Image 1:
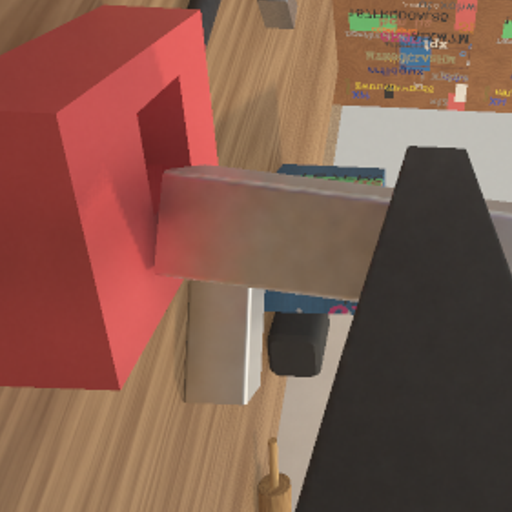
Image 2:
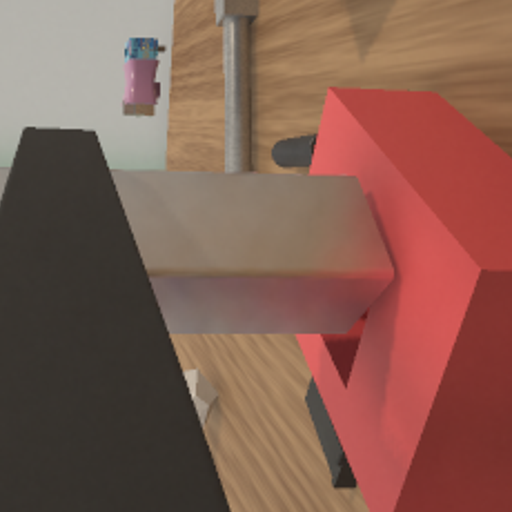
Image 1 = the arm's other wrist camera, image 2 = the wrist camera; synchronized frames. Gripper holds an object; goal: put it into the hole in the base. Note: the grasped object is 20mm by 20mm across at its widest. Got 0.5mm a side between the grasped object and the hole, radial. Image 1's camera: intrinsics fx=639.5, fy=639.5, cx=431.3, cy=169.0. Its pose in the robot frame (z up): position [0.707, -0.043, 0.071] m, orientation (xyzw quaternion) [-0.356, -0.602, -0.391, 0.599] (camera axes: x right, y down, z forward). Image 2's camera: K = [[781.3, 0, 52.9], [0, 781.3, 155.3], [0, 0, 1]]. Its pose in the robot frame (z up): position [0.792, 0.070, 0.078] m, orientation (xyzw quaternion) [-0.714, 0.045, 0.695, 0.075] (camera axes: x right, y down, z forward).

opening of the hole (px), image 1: (167, 142)
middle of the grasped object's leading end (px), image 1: (182, 216)
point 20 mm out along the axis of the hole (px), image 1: (269, 147)
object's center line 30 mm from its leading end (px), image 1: (329, 235)
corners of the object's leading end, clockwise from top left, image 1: (162, 170), (207, 163), (199, 255), (153, 276)
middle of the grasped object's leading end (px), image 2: (349, 255)
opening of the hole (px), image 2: (339, 304)
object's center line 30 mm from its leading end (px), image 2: (176, 253)
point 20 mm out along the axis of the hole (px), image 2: (230, 300)
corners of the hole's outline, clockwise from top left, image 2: (333, 225), (374, 293), (345, 389), (310, 314)
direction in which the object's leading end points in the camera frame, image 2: [0.99, 0.03, 0.13]
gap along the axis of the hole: 2.9 mm
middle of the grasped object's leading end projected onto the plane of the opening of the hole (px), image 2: (366, 255)
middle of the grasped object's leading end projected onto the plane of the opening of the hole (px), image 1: (168, 215)
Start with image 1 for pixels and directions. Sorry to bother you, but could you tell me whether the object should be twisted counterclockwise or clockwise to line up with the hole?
Counterclockwise
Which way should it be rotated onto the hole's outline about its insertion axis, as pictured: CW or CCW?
CCW
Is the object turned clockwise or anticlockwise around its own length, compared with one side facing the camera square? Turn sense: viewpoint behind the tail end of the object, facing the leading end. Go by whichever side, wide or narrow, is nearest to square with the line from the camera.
anticlockwise
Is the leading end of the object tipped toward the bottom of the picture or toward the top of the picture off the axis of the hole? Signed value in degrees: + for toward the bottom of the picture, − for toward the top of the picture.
-5
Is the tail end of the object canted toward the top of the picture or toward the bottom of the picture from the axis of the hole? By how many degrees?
down, 5°
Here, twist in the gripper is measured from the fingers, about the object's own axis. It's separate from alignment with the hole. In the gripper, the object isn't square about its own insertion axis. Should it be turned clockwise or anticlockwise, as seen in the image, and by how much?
anticlockwise, 23°
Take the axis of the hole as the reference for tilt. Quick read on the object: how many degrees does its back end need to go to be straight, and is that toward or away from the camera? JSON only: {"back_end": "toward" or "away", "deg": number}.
{"back_end": "away", "deg": 4}
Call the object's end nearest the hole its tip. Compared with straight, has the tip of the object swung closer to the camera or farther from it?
farther
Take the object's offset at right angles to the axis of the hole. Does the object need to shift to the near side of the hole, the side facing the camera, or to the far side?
near
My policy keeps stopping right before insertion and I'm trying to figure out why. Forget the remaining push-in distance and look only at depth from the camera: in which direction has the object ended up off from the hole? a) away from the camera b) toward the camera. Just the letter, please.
a
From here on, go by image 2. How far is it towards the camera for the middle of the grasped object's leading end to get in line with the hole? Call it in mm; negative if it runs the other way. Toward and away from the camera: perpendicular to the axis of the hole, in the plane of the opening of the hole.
-11.8
